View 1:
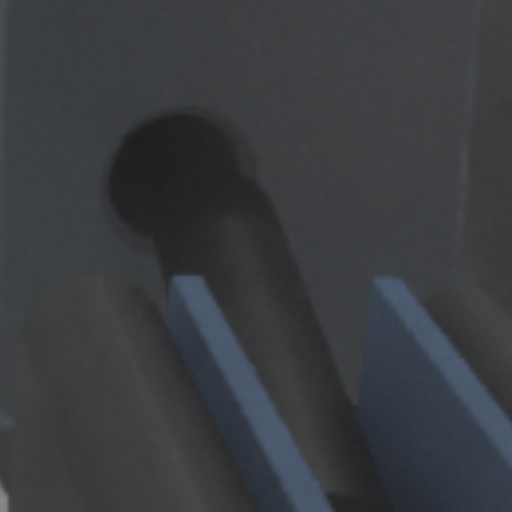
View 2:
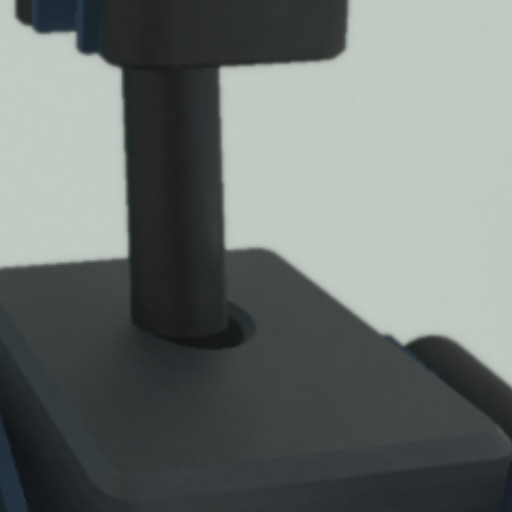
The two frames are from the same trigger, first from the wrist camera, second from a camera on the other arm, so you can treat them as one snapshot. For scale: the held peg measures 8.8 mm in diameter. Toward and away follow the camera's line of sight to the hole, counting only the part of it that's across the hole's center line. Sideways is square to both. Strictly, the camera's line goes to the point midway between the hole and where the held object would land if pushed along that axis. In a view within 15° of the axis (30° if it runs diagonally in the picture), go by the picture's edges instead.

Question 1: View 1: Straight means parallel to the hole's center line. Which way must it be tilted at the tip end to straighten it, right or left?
left
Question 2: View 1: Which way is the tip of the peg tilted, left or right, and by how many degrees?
Right, 11 degrees
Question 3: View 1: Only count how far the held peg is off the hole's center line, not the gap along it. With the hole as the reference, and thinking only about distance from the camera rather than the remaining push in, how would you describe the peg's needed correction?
Closer to the camera
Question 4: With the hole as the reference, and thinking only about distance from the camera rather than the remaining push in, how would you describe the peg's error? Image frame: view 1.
Further from the camera than the target
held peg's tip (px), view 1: [213, 225]
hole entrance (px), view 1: [179, 184]
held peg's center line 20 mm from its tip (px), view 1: [261, 373]
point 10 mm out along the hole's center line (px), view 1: [232, 245]
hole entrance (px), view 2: [192, 317]
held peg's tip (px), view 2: [178, 321]
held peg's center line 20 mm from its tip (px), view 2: [171, 112]
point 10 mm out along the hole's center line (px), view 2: [203, 223]
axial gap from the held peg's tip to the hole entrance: 1.1 mm
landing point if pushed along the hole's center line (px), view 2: [177, 331]
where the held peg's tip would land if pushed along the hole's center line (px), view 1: [208, 218]
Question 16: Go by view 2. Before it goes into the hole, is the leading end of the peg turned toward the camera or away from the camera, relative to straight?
toward
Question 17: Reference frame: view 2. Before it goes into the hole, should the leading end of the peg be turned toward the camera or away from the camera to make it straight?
away
